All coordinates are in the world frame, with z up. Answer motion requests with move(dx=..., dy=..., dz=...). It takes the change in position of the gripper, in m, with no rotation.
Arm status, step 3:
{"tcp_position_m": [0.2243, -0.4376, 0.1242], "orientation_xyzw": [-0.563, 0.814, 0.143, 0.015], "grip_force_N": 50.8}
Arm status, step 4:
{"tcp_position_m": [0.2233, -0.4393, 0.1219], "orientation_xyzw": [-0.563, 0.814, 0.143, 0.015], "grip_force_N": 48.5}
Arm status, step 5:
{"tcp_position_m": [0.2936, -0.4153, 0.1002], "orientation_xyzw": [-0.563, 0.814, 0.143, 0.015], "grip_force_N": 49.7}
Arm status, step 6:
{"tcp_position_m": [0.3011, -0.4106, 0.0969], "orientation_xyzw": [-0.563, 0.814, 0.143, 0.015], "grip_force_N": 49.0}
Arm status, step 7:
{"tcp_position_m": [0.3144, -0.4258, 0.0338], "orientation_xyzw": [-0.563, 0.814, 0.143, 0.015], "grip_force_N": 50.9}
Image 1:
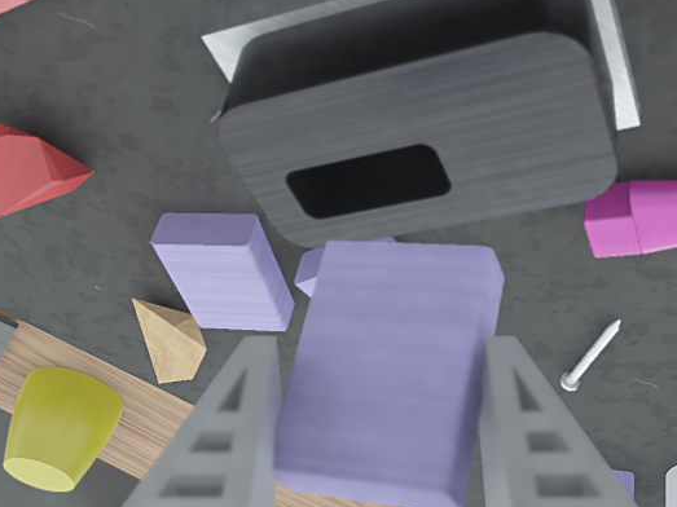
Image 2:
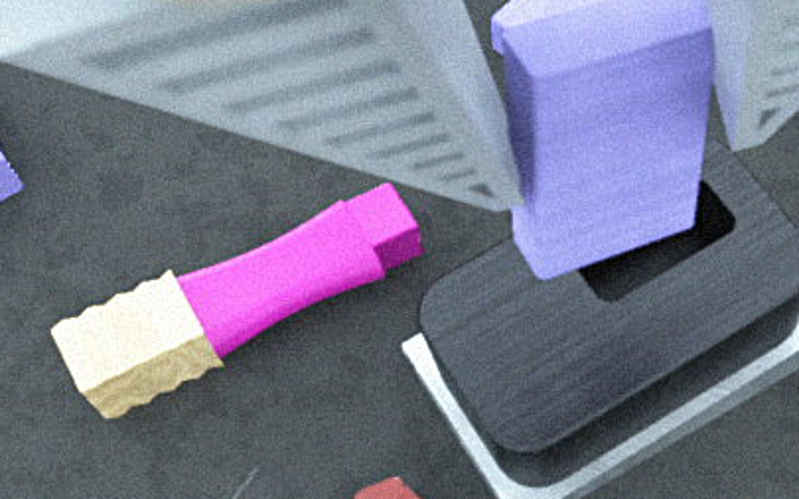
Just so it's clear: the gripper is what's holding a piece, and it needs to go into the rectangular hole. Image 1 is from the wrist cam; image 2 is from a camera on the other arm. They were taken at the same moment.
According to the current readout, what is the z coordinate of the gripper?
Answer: 0.0338 m
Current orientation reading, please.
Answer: [-0.563, 0.814, 0.143, 0.015]
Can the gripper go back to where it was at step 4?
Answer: move(dx=-0.0911, dy=-0.0135, dz=0.0881)
